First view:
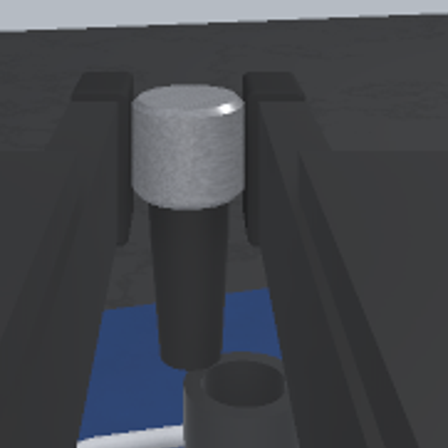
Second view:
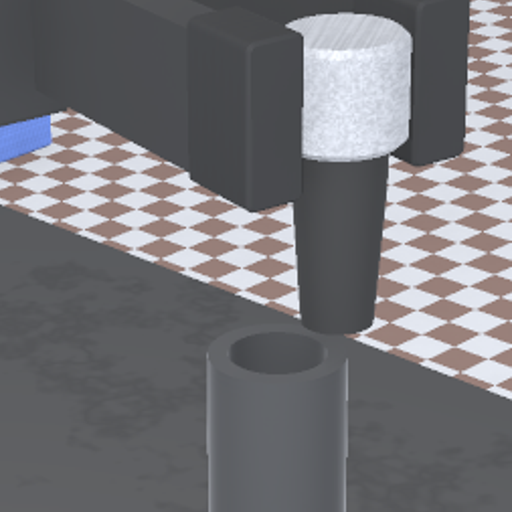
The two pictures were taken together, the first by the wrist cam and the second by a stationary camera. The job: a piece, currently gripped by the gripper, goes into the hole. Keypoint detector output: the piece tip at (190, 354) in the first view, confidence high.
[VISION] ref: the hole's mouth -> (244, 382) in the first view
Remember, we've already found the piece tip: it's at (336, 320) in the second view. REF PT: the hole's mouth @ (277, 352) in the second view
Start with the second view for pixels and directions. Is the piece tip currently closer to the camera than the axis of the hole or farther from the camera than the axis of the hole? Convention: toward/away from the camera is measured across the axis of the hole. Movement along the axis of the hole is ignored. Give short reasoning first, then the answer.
The second view: leading end at (336, 320), hole at (277, 352)
The first view: leading end at (190, 354), hole at (244, 382)
Let g be the gap along the axis, d the offset away from the second view's camera, and s the offset to the right in the second view
s ≈ 8.0 mm
In the second view it looks 4.5 mm out along the axis: 0.9 g + 0.43 d - 0.01 s = 4.5
In the first view it looks 3.9 mm out along the axis: 0.88 g - 0.41 d + 0.26 s = 3.9
Solving: g = 3.6 mm, d = 3.2 mm
Final answer: farther

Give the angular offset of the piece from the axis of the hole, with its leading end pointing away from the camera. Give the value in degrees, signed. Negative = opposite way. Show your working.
If it were straight, the piece would be seen about 65° from end-on
It's seen about 66° from end-on
Its back end leans 66 - 65 = 1° farther from the camera, so its leading end points closer to the camera
Final answer: -1
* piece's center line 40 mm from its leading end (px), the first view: (187, 104)
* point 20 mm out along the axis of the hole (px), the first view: (243, 256)
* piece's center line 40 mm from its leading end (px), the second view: (341, 40)
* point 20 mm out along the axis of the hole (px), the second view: (277, 218)
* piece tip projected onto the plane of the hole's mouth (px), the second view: (336, 343)
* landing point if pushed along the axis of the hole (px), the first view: (191, 375)

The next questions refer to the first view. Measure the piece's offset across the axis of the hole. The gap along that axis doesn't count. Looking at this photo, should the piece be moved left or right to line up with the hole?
It should be moved right.

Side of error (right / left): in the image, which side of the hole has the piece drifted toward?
Left
